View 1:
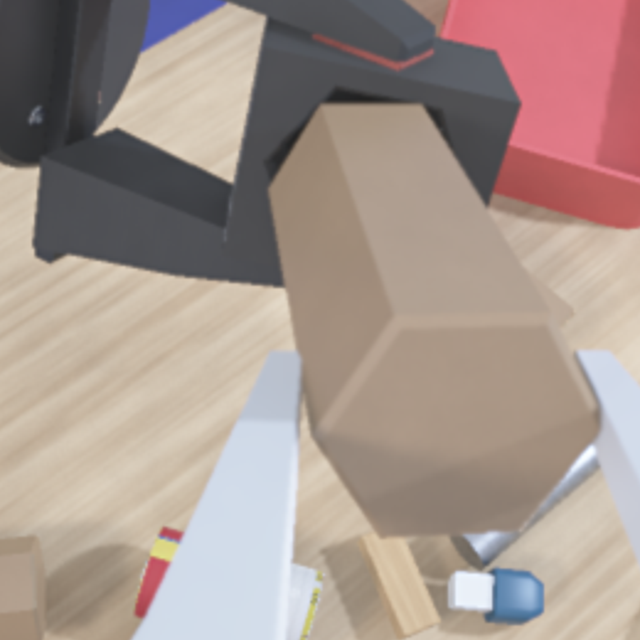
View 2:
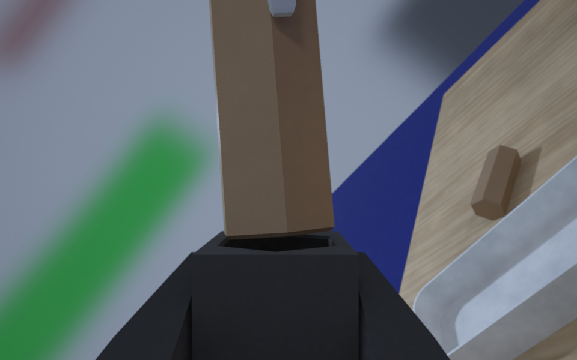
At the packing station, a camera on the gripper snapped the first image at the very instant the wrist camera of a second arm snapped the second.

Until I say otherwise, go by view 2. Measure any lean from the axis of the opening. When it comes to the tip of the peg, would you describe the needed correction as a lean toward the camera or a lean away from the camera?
Away

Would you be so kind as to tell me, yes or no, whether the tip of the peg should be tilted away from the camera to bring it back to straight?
Yes

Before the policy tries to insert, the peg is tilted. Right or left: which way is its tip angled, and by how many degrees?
Right, 4 degrees

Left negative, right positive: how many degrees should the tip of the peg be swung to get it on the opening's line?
-4°
